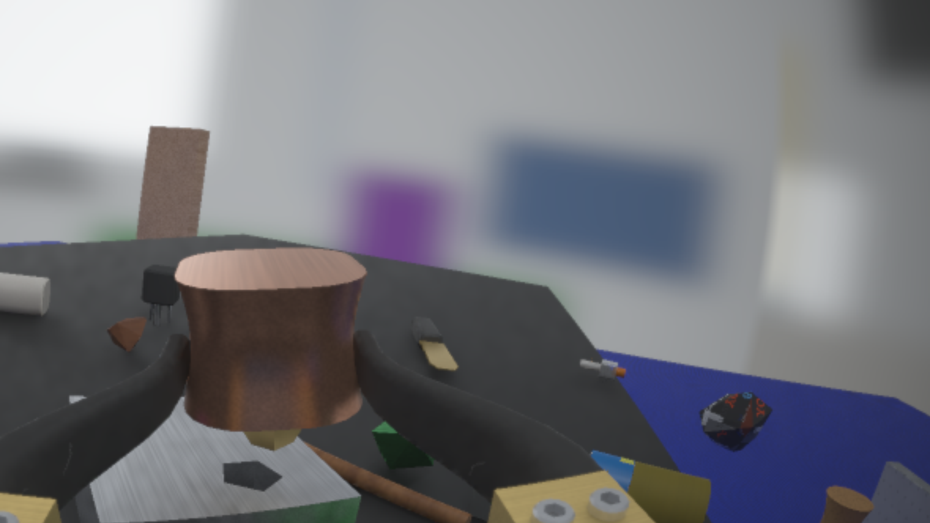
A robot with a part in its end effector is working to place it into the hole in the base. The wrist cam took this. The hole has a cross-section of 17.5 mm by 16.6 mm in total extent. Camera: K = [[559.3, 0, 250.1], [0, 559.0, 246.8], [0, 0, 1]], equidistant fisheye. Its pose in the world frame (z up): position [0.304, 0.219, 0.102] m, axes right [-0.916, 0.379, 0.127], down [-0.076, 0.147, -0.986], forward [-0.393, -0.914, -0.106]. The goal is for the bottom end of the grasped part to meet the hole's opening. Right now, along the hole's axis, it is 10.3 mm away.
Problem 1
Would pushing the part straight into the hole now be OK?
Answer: Not yet. Swing the part's top 8.5° to the right and 4.8° further from the camera, pivoting on its bottom. Twist it 19.6° anticlockwise, as seen from its top. Move the part 4.3 mm to the left and 2.7 mm nearer to the camera. Then guide it straight in.
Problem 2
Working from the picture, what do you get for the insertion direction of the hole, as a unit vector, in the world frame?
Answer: [0.00, 0.00, -1.00]
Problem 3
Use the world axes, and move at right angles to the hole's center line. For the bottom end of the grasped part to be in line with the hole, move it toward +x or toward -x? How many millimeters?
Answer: 5.1 mm +x
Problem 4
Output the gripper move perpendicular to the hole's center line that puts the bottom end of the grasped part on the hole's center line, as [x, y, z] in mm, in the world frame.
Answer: [5.1, 0.4, 0.0]
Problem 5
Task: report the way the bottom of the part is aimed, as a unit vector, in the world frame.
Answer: [-0.17, -0.01, -0.99]
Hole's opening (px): (250, 474)
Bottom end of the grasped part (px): (272, 440)
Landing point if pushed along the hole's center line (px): (266, 472)
